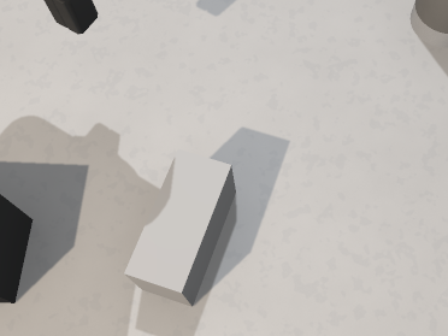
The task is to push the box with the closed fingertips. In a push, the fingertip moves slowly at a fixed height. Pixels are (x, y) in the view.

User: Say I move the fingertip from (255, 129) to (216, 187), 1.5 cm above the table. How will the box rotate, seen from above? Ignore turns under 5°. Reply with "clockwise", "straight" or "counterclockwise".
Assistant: straight
